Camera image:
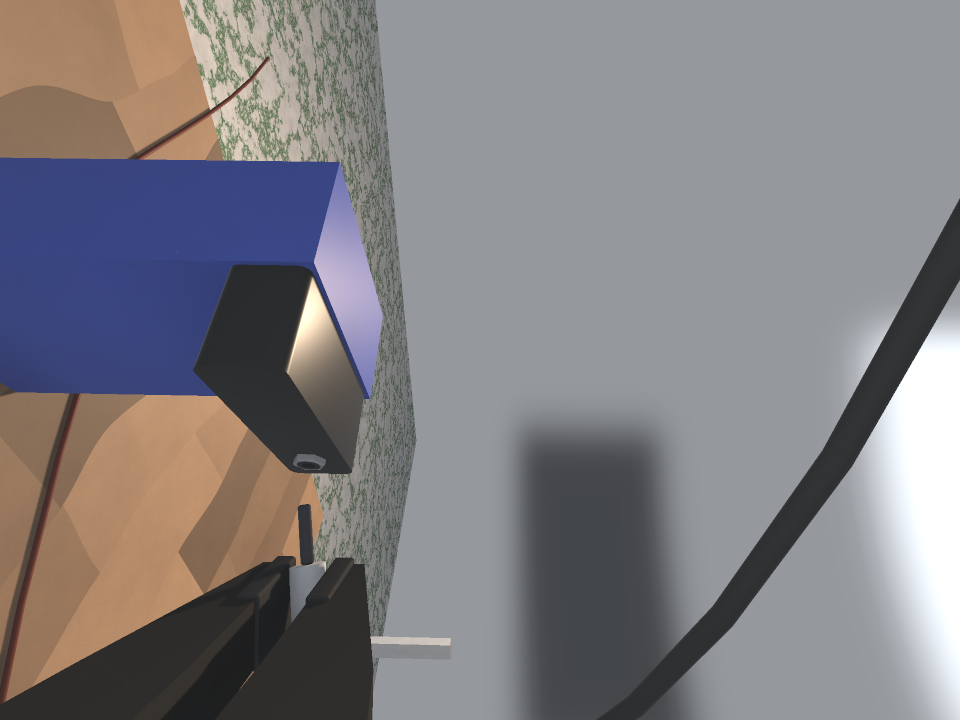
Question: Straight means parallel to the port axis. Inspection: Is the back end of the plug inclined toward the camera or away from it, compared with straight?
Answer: The back end is inclined 13° away from the camera.

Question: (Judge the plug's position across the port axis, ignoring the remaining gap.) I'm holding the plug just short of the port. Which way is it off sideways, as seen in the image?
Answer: Right.

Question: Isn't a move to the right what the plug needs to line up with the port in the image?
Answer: No

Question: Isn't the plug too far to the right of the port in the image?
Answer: Yes

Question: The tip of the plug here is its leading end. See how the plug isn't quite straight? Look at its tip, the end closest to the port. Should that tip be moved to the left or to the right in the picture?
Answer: Right

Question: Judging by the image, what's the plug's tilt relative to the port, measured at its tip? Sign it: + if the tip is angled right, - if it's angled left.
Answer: -15°

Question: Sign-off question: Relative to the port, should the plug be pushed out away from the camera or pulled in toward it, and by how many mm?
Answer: In toward the camera, 3.2 mm

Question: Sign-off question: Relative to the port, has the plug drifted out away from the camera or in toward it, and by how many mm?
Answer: Out away from the camera, 3.2 mm

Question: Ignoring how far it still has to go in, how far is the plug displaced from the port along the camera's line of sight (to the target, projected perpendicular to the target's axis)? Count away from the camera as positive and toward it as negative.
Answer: +3.2 mm
